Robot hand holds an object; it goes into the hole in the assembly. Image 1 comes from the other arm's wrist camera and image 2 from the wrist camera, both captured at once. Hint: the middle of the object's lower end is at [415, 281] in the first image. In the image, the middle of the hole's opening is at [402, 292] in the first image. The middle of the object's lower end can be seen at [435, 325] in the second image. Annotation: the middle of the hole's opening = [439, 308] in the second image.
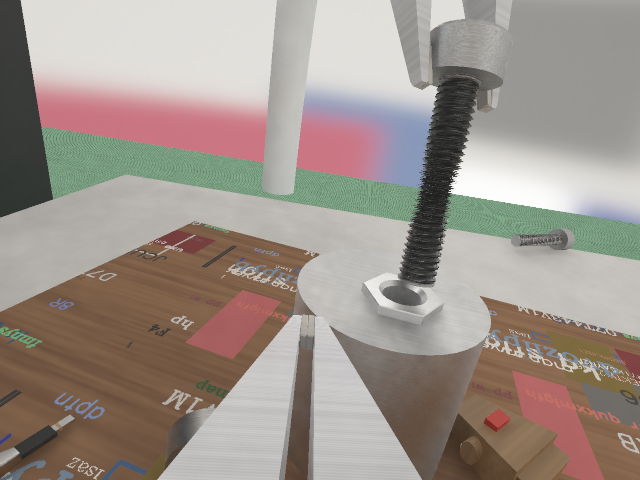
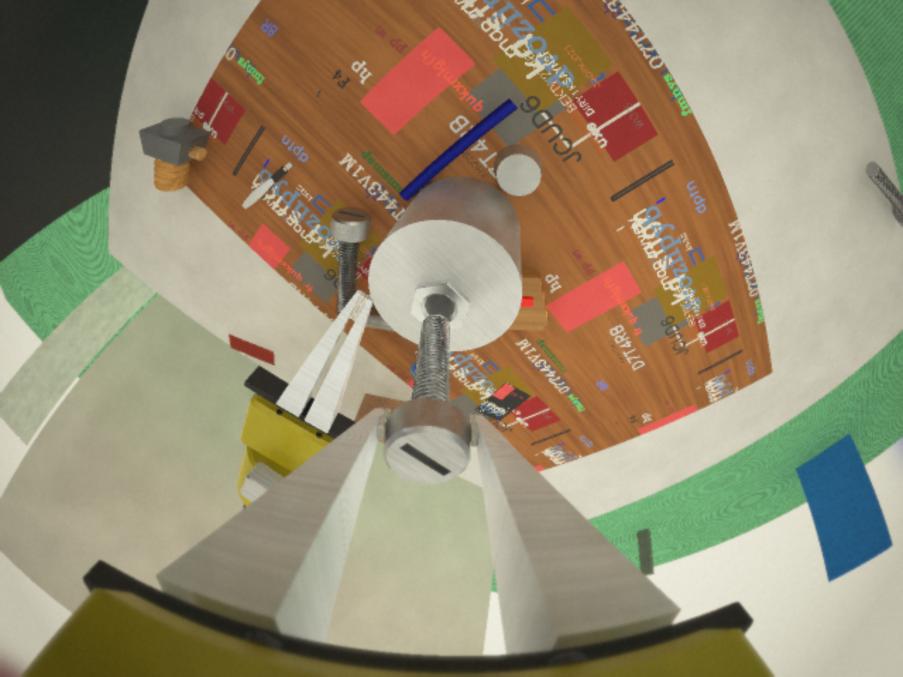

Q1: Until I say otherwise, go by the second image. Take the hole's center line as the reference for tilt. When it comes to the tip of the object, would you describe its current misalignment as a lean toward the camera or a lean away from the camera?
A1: Away
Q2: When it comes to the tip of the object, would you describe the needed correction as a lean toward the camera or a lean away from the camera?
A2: Toward
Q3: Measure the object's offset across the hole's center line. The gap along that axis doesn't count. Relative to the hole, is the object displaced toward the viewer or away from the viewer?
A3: Away from the viewer
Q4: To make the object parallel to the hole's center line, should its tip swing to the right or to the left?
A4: Right
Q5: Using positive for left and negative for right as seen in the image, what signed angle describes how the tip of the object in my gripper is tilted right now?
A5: 5°
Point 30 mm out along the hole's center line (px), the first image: [419, 228]
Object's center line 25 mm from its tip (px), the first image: [428, 222]
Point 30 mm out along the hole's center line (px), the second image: [428, 343]
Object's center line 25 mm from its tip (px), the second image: [434, 350]
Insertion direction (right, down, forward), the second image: [0.14, -0.64, 0.75]
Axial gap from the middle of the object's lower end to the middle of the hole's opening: 8.5 mm
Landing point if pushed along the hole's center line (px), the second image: [438, 316]
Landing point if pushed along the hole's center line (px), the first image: [411, 299]
